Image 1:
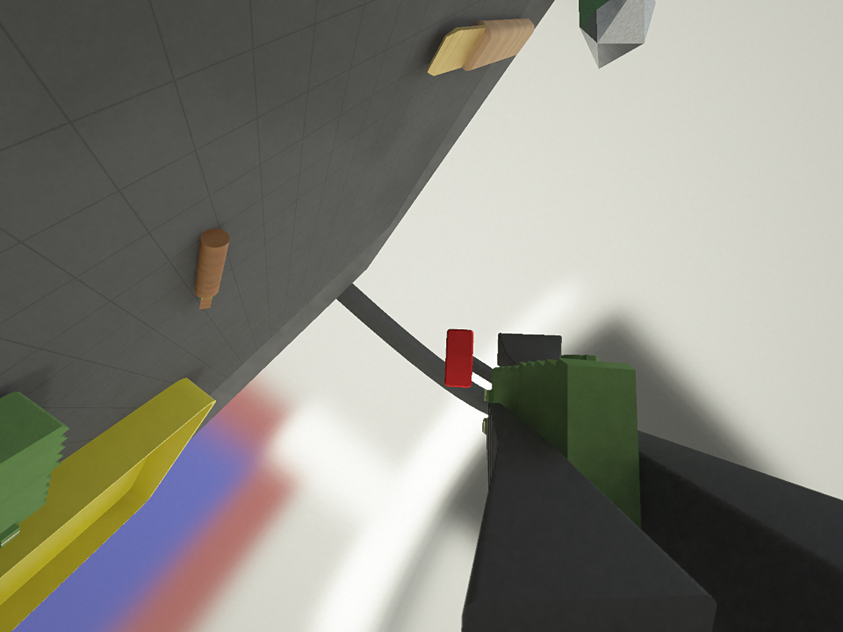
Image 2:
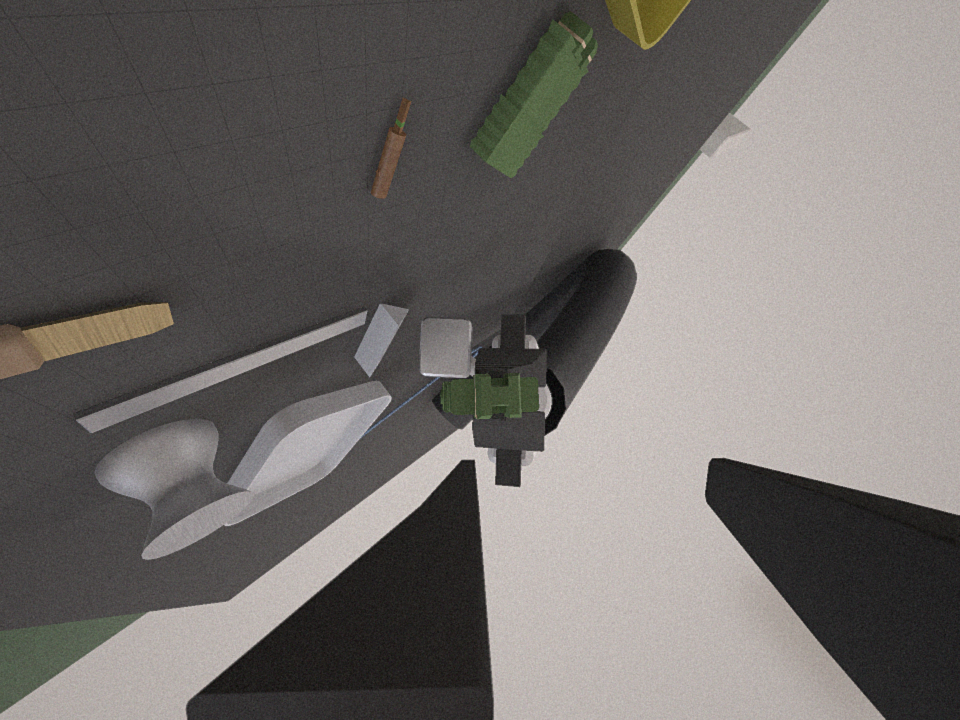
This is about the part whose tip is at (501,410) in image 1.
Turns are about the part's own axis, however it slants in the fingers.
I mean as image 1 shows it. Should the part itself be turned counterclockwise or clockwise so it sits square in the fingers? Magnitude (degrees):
counterclockwise, 5°
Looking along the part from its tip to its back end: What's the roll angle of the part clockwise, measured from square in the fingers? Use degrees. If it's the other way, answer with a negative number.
-5
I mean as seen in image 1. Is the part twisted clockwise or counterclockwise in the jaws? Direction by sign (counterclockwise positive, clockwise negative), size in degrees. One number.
-5
